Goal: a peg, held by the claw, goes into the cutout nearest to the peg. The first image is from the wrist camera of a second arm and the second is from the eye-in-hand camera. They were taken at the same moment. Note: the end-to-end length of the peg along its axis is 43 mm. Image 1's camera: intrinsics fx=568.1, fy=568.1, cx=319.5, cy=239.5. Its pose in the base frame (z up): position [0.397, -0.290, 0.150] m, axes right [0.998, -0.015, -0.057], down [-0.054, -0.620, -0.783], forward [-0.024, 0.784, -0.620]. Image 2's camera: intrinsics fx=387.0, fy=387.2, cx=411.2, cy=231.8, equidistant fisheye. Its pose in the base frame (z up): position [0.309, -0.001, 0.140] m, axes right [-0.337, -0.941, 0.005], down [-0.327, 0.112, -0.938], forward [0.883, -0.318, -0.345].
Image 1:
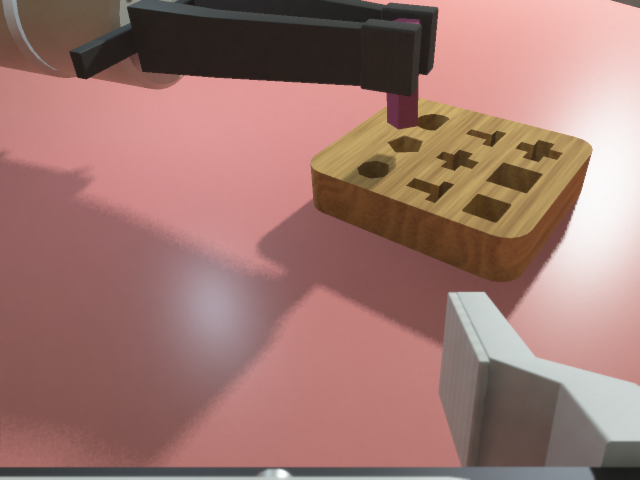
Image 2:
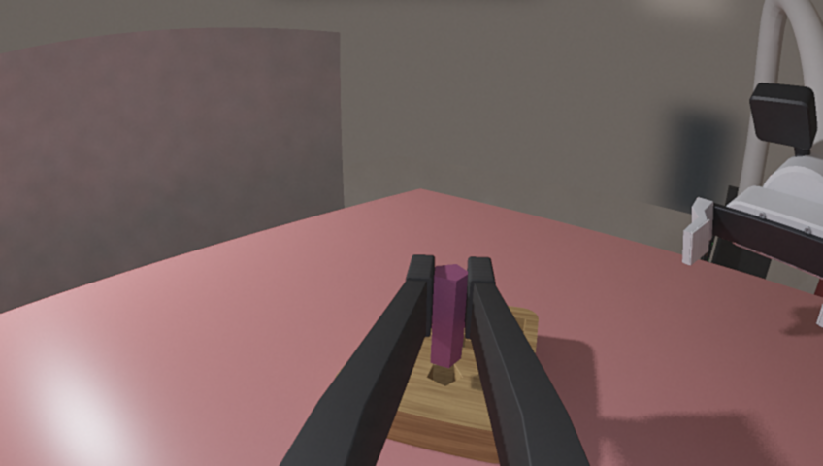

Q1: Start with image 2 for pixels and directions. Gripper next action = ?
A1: Twist the peg 13 degrees clockwise, as seen from its top. Shift the peg 1.4 mm away from the camera. Then slide it straight in.
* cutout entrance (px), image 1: (405, 144)
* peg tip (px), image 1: (403, 122)
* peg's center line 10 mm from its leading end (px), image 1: (404, 101)
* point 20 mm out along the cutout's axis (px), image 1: (407, 103)
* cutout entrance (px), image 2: (444, 373)
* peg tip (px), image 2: (444, 357)
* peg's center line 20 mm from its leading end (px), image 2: (447, 320)
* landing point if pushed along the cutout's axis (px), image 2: (443, 375)
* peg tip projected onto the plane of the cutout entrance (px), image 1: (403, 143)
